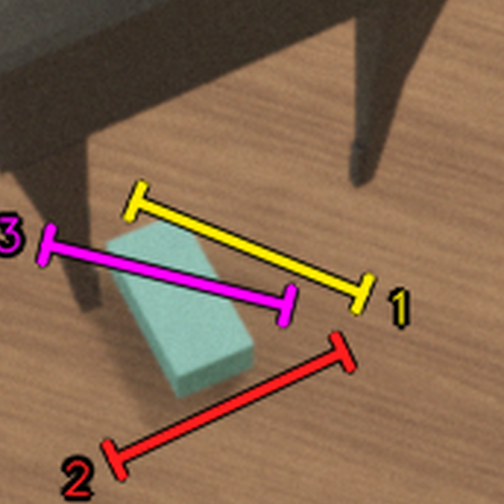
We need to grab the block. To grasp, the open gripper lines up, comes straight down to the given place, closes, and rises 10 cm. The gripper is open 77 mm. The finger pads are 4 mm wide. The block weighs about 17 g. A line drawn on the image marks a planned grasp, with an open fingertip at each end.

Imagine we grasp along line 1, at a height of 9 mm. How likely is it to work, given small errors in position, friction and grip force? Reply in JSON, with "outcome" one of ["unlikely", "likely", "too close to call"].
{"outcome": "unlikely"}
